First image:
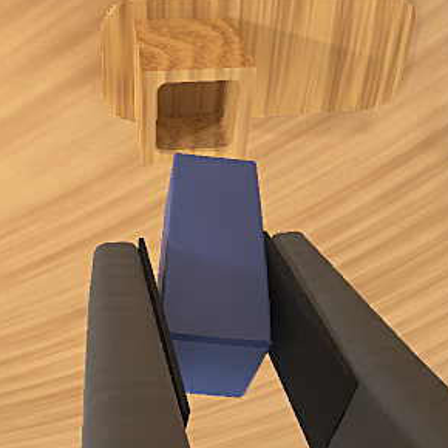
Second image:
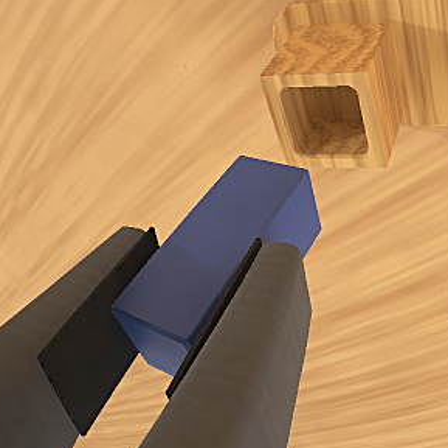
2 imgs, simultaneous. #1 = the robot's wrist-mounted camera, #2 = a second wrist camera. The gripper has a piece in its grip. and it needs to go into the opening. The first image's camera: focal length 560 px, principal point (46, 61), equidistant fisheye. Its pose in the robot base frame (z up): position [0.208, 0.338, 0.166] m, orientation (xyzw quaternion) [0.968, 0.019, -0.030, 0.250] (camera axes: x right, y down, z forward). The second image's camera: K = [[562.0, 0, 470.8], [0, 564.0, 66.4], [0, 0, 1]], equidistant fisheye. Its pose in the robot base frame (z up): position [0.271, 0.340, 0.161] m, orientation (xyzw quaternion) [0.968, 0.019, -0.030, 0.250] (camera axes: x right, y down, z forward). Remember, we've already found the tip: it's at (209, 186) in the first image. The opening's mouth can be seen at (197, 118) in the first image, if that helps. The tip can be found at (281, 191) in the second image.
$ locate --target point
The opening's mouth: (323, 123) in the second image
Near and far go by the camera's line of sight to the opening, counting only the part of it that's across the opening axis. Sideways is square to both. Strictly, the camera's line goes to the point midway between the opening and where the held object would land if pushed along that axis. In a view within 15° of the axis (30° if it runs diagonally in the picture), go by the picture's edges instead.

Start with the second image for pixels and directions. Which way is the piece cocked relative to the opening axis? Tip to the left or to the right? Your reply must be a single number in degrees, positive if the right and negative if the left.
8
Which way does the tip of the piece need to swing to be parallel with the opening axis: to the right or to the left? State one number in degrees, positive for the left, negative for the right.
8
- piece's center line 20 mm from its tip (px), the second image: (224, 269)
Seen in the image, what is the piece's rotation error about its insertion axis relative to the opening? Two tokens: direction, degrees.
clockwise 4
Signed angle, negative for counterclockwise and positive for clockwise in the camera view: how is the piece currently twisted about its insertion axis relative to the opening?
4°
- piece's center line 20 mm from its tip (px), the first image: (208, 270)
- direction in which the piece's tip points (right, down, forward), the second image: [0.23, -0.46, 0.86]
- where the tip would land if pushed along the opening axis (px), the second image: (317, 121)
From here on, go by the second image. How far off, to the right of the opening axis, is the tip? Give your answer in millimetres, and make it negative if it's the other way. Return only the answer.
-1.5
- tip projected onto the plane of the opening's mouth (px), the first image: (191, 115)
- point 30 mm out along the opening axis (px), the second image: (276, 222)
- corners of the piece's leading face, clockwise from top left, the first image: (177, 153), (252, 161), (237, 217), (168, 209)
